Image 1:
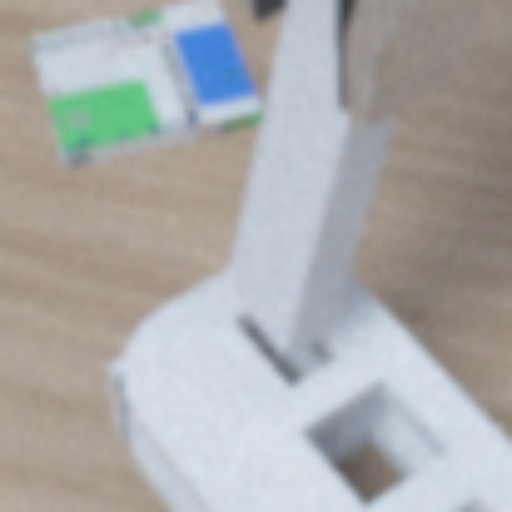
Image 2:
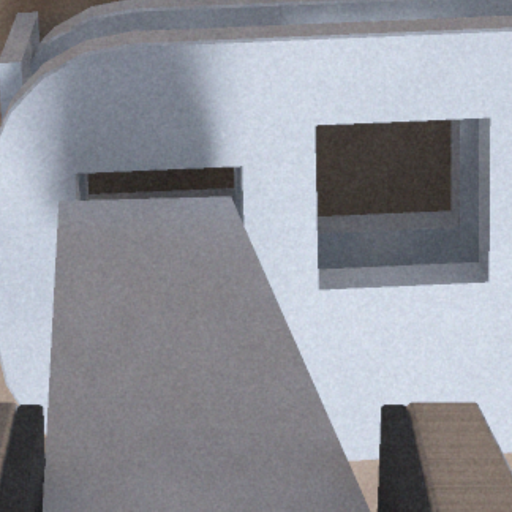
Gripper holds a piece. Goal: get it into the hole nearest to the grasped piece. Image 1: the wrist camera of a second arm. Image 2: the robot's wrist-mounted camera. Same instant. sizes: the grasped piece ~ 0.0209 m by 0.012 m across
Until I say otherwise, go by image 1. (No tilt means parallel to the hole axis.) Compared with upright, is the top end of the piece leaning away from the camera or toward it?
away

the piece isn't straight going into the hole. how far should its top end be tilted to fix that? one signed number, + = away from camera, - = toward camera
-2°

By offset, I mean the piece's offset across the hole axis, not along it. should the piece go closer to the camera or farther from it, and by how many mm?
closer to the camera, 1.1 mm

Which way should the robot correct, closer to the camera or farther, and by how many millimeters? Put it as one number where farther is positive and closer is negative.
-1.1 mm

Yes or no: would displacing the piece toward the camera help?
Yes

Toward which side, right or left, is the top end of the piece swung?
right

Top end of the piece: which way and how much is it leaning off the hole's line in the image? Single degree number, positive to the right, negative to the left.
7°

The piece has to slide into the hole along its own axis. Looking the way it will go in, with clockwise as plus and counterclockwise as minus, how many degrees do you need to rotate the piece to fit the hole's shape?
-2°

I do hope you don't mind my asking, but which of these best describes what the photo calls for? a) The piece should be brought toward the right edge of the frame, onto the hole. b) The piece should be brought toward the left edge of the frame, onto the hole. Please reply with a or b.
a

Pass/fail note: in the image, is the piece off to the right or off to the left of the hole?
Off to the left
